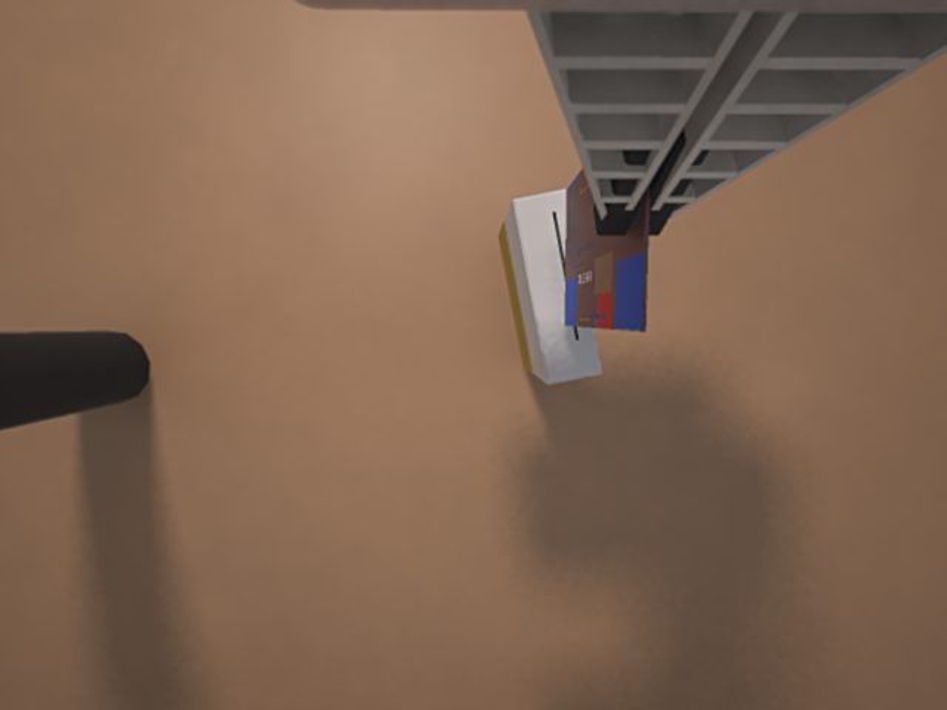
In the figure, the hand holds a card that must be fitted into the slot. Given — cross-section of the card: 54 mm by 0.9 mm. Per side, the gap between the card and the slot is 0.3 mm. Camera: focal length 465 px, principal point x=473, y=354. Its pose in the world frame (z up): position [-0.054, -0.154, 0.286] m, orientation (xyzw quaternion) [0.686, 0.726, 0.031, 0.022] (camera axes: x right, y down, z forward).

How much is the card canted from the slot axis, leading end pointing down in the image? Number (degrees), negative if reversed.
0
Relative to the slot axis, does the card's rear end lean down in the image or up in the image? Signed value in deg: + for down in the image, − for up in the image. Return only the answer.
0
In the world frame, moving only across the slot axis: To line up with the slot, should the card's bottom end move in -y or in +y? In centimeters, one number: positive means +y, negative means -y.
0.2
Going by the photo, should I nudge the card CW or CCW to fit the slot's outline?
Nudge it 11° CCW.
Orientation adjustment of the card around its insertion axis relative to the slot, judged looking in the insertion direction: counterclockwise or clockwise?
counterclockwise
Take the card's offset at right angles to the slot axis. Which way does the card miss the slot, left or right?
left
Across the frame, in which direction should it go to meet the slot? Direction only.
right
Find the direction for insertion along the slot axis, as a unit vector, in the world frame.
[0.00, 0.00, -1.00]
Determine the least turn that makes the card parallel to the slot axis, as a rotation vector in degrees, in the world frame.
[0, 0, 0]
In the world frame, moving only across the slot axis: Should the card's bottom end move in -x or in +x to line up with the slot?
+x
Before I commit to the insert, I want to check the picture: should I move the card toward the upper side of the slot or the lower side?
Move it toward the lower side in the picture.
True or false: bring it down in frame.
True
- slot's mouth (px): x=565, y=276
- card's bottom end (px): x=566, y=258
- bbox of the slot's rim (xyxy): [552, 213, 578, 338]
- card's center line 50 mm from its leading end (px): x=601, y=237
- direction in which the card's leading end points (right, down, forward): [-0.01, -0.08, 1.00]
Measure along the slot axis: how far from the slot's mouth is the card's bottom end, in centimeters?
Unclear from nearly end-on: about 0 to 1.6 cm. A look from the side would settle it.
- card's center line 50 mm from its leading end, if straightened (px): x=601, y=236
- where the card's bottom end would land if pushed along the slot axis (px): x=562, y=261
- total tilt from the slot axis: 0°
